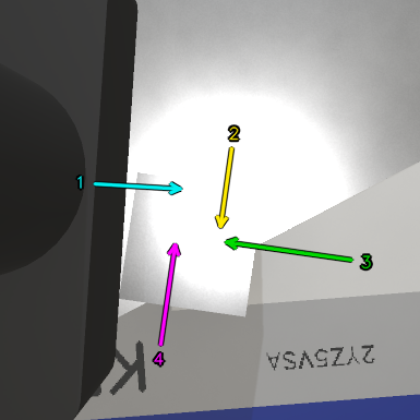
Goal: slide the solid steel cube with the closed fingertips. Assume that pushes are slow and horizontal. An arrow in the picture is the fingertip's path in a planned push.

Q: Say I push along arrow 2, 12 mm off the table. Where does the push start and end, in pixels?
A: From (231, 148) to (220, 226)

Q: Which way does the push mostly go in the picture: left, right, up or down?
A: down

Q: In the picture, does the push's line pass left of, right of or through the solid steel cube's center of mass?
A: Right of it

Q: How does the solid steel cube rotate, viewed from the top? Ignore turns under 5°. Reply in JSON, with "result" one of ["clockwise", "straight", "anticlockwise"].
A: {"result": "clockwise"}
